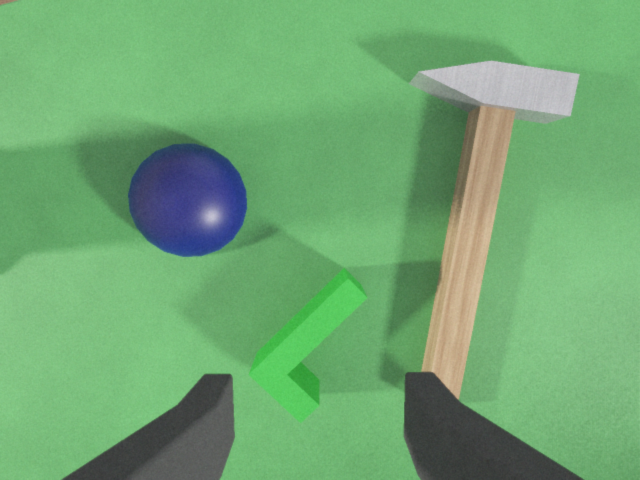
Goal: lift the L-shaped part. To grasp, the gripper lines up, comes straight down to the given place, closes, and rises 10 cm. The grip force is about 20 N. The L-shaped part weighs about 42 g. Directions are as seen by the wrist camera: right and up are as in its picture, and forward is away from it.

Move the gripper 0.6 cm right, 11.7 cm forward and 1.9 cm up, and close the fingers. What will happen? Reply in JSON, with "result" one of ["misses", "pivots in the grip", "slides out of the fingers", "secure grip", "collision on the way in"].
{"result": "secure grip"}
